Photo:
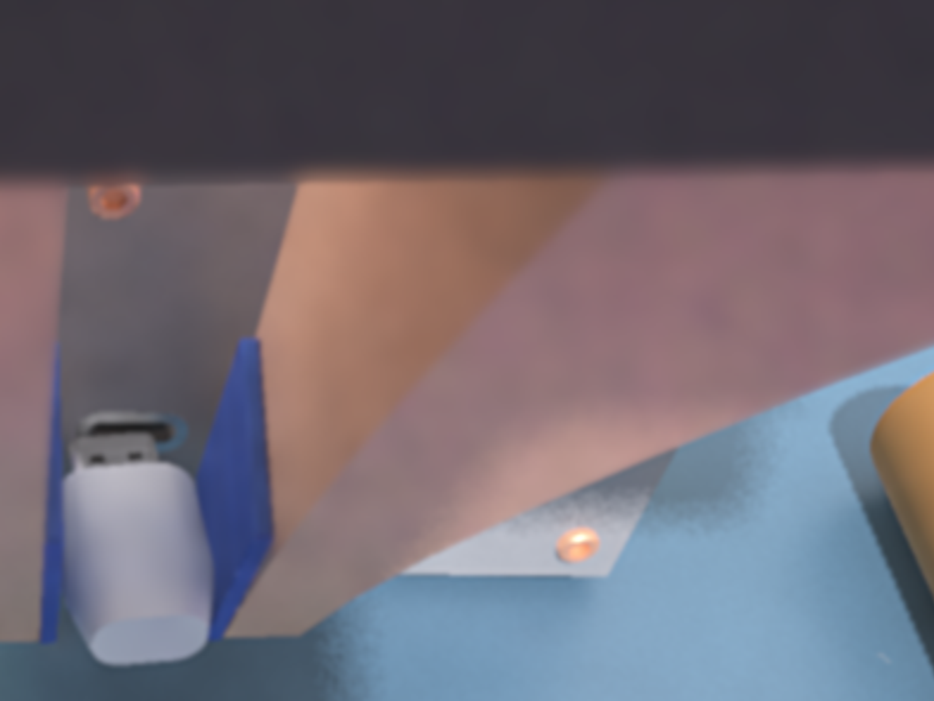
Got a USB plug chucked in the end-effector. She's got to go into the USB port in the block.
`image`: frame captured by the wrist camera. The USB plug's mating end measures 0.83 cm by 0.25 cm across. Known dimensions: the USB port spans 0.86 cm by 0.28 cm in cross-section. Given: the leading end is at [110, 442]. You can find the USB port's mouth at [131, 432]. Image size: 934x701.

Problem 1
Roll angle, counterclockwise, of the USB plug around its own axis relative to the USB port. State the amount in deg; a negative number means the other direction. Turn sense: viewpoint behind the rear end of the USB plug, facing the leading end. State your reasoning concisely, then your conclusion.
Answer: Across its leading end, its midline runs from [69, 446] to [152, 439]
Matched to the USB port, that would run from [69, 443] to [152, 441]
So it's rolled about 4° counterclockwise
Final answer: +4
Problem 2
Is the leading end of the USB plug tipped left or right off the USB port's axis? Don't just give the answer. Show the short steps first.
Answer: Leading end at [110, 442]
20 mm back along its center line: [142, 600]
If it were straight, that would be at [129, 600]
The difference has a component of 12.4 px right
At about 11.36 px/mm, that's 12.4 / 11.36 = 1.1 mm
Its rear end leans asin(1.1 / 20) = 3° that way, so its leading end points left
Final answer: left
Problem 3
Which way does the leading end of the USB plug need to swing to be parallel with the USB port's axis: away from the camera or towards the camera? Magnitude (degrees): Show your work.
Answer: If it were straight, the USB plug would be seen about 44° from end-on
It's seen about 45° from end-on
Its rear end leans 45 - 44 = 1° away from the camera, so its leading end points towards the camera
Final answer: away, 1°
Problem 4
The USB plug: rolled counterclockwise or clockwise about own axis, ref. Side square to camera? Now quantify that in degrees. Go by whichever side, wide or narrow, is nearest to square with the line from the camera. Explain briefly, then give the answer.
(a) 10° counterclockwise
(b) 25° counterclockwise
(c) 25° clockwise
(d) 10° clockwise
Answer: Across its leading end, its midline runs from [69, 446] to [152, 439]
Square to the camera, that would run from [69, 451] to [152, 434]
So it's rolled about 10° clockwise
Final answer: d
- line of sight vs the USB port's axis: 44°
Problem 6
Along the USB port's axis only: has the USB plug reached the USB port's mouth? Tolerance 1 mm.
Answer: yes
